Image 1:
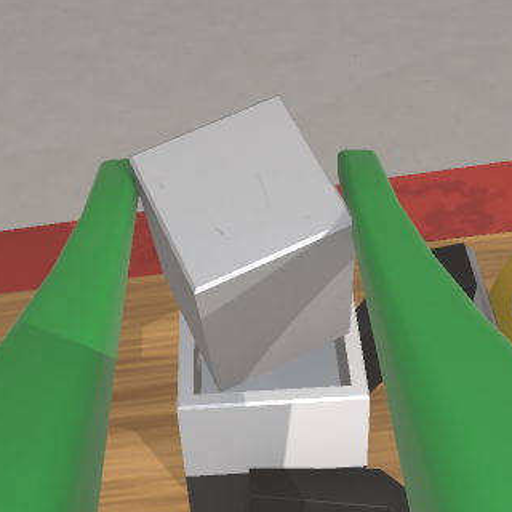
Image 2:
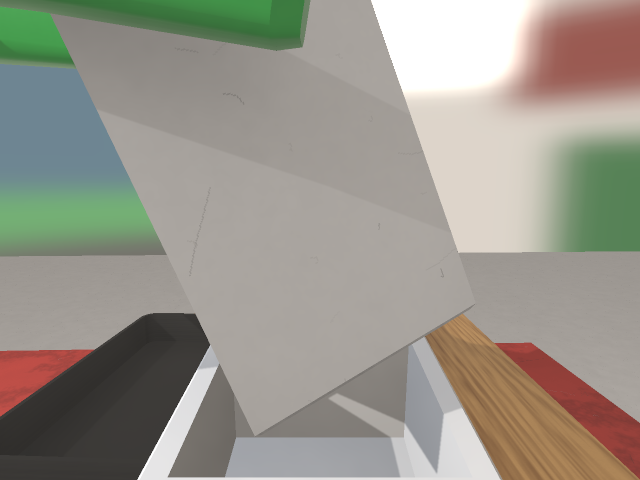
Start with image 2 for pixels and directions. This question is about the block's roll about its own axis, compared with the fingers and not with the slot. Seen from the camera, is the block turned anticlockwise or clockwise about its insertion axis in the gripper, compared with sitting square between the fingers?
Anticlockwise
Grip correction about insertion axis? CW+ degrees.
+23°
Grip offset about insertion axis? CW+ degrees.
-23°
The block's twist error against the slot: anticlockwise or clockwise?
The twist error is anticlockwise.
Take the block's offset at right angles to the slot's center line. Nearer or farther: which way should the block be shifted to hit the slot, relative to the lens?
Nearer
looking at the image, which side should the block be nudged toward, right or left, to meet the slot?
left
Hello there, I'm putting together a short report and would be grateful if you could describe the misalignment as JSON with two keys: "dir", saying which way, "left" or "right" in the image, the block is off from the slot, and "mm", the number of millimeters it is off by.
{"dir": "right", "mm": 1}
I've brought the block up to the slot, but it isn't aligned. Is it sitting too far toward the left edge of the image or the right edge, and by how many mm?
The right edge, 1 mm
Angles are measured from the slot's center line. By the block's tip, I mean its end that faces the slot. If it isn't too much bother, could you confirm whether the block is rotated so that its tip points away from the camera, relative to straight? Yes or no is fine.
No
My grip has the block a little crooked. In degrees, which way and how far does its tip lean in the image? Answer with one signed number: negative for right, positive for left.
-22°
